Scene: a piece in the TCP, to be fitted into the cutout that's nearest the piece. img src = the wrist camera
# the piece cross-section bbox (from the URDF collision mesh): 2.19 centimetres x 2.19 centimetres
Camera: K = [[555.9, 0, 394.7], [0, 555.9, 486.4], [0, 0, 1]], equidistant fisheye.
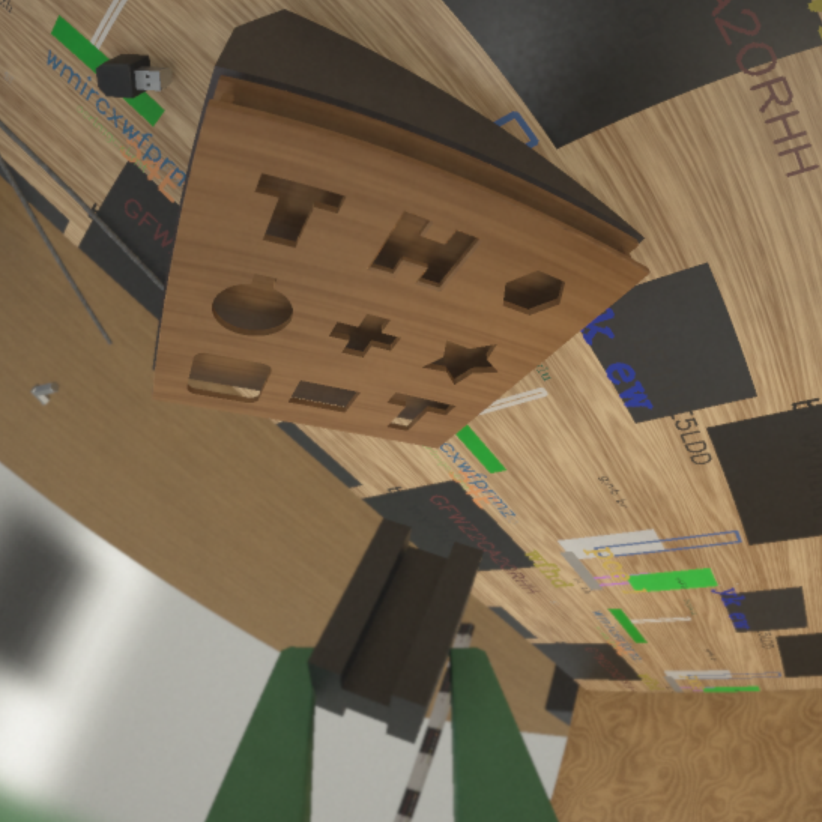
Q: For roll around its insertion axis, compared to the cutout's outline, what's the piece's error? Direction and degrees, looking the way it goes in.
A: Counterclockwise 26°

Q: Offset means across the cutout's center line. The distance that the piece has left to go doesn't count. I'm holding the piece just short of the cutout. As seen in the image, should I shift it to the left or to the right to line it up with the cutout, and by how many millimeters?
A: To the right, 5 mm

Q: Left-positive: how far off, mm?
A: 5 mm

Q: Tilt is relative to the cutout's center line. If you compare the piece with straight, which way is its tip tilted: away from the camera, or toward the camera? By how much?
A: Away from the camera, 25 degrees

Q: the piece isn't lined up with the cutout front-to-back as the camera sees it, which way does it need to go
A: forward, toward the camera

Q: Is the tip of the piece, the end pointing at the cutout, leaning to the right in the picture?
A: Yes
